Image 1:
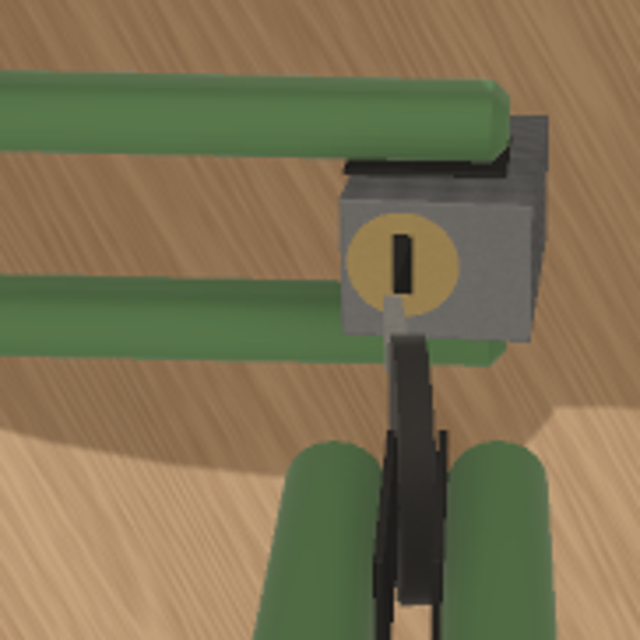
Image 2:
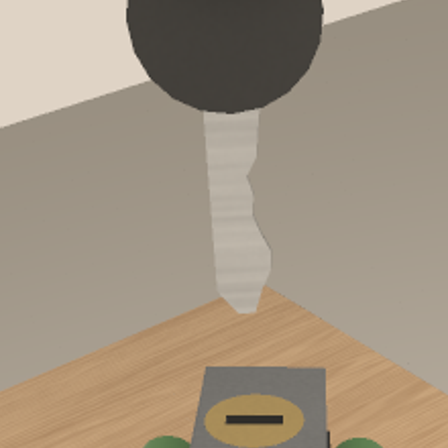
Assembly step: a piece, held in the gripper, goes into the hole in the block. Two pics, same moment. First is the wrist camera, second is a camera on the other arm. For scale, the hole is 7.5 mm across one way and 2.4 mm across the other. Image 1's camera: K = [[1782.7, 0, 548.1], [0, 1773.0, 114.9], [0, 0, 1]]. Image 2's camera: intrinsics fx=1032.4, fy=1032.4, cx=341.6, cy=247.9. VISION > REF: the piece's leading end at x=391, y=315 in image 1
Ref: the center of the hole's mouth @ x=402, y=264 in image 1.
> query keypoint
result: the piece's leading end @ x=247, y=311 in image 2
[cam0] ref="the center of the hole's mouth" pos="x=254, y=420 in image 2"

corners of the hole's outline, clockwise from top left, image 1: x=392, y=234, x=412, y=235, x=413, y=294, x=393, y=293

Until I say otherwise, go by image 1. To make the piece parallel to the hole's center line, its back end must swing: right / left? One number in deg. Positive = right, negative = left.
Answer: -9
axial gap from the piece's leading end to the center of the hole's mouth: 15.3 mm
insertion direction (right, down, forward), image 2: [-0.03, 0.93, 0.38]

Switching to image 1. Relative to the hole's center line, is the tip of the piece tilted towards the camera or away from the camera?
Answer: away
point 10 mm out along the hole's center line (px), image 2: x=254, y=351
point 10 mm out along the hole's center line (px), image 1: x=390, y=301
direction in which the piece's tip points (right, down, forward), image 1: [-0.13, -0.26, 0.96]

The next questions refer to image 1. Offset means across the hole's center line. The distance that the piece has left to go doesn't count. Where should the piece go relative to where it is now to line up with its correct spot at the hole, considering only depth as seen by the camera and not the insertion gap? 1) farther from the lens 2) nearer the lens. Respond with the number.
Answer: 1

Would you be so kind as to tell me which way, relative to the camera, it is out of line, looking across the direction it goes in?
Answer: Toward the camera
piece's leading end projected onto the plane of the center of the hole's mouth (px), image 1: x=410, y=258
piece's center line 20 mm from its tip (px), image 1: x=401, y=391
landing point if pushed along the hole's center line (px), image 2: x=248, y=416
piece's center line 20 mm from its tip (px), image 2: x=235, y=152

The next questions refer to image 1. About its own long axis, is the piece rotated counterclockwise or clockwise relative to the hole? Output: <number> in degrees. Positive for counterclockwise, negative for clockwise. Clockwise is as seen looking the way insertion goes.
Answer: 0
